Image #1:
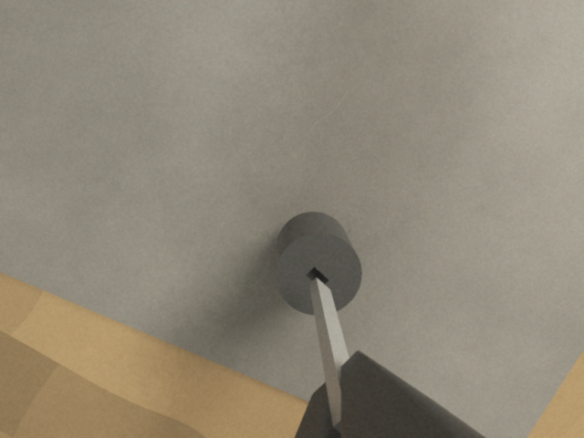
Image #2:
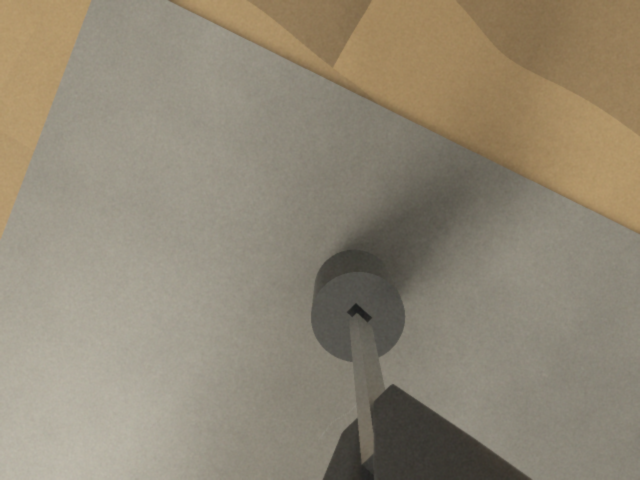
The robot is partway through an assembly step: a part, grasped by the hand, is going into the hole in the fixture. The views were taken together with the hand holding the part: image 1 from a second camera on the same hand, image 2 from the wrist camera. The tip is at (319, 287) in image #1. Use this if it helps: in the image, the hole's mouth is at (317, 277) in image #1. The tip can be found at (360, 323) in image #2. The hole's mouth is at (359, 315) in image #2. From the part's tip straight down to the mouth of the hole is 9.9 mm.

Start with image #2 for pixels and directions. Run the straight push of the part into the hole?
Yes. It's lined up and straight, so slide it straight in.
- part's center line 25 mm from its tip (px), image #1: (325, 314)
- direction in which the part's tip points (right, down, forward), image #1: [-0.03, -0.22, 0.98]
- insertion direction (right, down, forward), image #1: [-0.02, -0.22, 0.98]
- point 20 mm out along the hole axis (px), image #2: (362, 334)
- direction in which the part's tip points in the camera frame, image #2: [0.02, -0.18, 0.98]
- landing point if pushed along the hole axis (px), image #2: (359, 314)
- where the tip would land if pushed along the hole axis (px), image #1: (317, 278)
